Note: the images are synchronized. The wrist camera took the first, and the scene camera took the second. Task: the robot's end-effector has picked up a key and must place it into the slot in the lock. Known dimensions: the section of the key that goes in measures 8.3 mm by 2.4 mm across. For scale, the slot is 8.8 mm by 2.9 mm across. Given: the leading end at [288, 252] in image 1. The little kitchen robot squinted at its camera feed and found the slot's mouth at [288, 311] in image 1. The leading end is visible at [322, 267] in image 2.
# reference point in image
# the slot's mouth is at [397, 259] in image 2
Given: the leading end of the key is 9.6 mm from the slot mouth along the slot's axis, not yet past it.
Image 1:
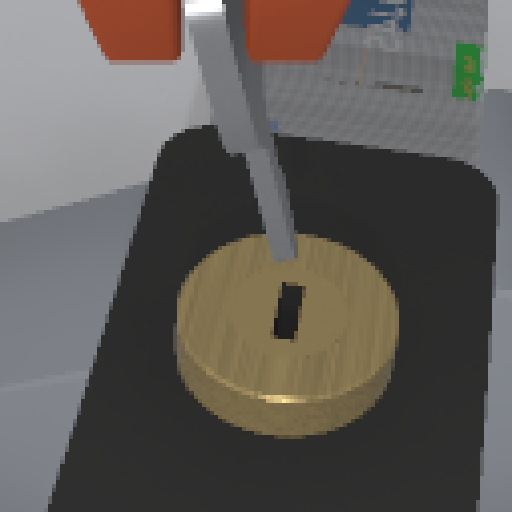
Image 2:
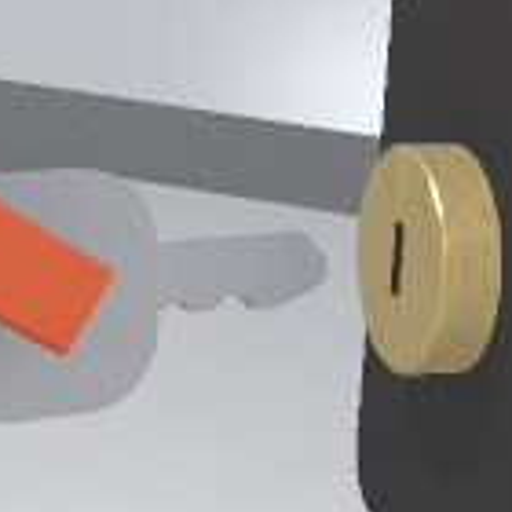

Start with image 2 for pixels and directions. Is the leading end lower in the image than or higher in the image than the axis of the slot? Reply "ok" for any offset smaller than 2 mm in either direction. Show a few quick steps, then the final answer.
Leading end at [322, 267], slot at [397, 259]
Gap along the axis ≈ 9.6 mm
Pushed straight in, it lands at [399, 264]
Its miss has a component of 5.9 px down in the image
Scale that way ≈ 8.58 px/mm
Offset = 5.9 / 8.58 = 0.7 mm
Answer: ok
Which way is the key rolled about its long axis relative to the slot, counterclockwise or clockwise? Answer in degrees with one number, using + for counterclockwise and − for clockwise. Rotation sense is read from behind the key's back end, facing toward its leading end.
11
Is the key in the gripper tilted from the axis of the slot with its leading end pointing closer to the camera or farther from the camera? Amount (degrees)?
Farther, 14 degrees
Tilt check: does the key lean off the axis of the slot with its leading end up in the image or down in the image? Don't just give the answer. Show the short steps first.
Leading end at [322, 267]
20 mm back along its center line: [169, 281]
If it were straight, that would be at [151, 272]
The difference has a component of 9.6 px down in the image
At about 9.15 px/mm, that's 9.6 / 9.15 = 1.0 mm
Its back end leans asin(1.0 / 20) = 3° that way, so its leading end points up in the image
Answer: Up
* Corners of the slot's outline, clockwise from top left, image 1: [282, 282], [305, 286], [295, 340], [271, 337]
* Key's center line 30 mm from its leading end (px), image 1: [234, 47]
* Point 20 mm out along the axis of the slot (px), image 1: [299, 192]
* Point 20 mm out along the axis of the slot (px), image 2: [233, 263]
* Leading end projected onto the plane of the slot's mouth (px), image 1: [283, 307]
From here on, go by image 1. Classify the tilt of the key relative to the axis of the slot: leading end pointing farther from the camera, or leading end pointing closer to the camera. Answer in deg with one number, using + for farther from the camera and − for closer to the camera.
0
